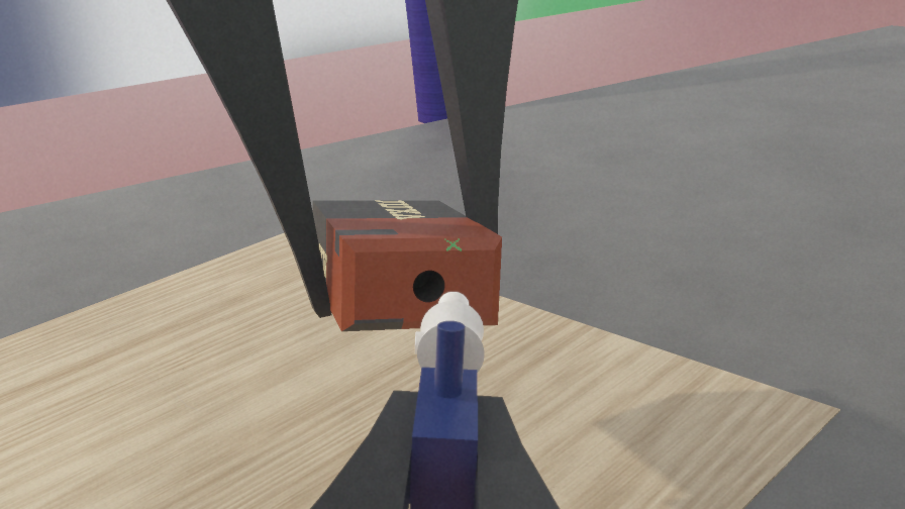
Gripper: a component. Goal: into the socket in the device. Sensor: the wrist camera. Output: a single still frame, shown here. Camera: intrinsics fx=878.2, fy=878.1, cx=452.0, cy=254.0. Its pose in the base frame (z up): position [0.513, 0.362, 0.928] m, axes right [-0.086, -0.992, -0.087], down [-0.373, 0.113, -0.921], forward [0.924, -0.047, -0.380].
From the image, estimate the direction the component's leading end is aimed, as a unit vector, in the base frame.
[0.99, -0.10, -0.09]

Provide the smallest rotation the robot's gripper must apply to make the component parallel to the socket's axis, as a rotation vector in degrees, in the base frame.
[2, 3, 17]

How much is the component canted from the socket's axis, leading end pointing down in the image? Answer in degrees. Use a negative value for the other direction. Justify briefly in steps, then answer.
Leading end at (453, 305)
50 mm back along its center line: (446, 424)
If it were straight, that would be at (542, 392)
The difference has a component of 28.5 px down in the image
At about 6.4 px/mm, that's 28.5 / 6.4 = 4.5 mm
Its tail end leans asin(4.5 / 50) = 5° that way, so its leading end points up in the image
Final answer: -5

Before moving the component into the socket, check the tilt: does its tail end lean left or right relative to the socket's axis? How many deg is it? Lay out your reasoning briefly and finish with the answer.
Leading end at (453, 305)
50 mm back along its center line: (446, 424)
If it were straight, that would be at (542, 392)
The difference has a component of 91.6 px left
At about 6.51 px/mm, that's 91.6 / 6.51 = 14.1 mm
Its tail end leans asin(14.1 / 50) = 16° that way, so its leading end points right
Final answer: 16° left

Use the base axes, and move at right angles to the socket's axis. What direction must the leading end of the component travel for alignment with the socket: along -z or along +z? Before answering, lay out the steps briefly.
Move right ≈ -1.6 mm, along [0.17, -0.98, -0.13]
Move down in the image ≈ -0.6 mm, along [-0.17, 0.10, -0.98]
z: -1.6 × -0.13 + -0.6 × -0.98 = 0.8 mm
Final answer: +z

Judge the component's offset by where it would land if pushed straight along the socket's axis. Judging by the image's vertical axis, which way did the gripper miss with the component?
Down

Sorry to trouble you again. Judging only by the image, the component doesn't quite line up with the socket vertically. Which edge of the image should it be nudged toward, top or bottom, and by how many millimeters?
Top, 0.6 mm

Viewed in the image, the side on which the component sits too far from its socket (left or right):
Right

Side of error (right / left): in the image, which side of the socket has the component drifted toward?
Right
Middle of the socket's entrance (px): (428, 286)
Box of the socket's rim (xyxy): [412, 270, 444, 302]
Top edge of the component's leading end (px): (453, 291)
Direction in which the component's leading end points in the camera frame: [0.02, -0.29, 0.96]
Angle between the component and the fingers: 0°

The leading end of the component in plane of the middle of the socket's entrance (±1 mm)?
No
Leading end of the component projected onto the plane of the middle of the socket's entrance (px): (435, 288)
